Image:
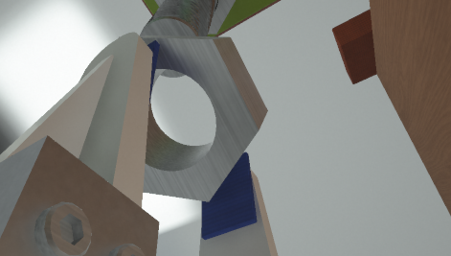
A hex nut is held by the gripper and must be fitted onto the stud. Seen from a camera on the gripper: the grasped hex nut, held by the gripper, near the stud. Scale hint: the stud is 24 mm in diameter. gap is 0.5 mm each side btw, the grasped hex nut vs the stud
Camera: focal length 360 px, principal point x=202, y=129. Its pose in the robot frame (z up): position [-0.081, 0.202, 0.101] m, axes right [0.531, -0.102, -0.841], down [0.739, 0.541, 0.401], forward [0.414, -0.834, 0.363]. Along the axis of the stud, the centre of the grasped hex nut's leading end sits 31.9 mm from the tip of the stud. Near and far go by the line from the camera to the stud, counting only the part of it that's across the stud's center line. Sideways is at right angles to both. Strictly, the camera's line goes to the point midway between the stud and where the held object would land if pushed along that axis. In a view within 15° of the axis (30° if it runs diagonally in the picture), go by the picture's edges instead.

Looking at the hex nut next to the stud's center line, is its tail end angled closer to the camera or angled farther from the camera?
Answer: Closer

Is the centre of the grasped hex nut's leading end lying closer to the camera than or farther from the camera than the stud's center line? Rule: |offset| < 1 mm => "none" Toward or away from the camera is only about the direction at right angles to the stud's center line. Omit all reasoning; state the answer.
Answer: none

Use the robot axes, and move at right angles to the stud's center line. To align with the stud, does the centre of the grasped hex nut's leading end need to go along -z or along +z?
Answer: +z

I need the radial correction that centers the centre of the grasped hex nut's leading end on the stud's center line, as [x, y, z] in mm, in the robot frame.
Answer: [-10.1, 0.0, 7.5]

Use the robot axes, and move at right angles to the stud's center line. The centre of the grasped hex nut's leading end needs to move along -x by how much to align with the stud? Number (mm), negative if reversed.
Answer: 10

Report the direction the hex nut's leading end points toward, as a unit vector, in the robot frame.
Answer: [0.33, -0.94, 0.01]

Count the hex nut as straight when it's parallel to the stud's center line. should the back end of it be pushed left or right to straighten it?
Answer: right

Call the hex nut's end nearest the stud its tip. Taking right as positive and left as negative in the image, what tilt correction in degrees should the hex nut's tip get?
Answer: -15°

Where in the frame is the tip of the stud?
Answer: x=169, y=49

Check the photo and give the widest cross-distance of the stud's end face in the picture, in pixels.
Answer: 62

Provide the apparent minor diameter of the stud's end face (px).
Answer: 56

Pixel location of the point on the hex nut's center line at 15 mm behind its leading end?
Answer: x=172, y=116

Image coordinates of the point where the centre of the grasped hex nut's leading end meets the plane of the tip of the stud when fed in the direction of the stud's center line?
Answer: x=202, y=62

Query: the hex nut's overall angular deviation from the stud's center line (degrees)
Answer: 19
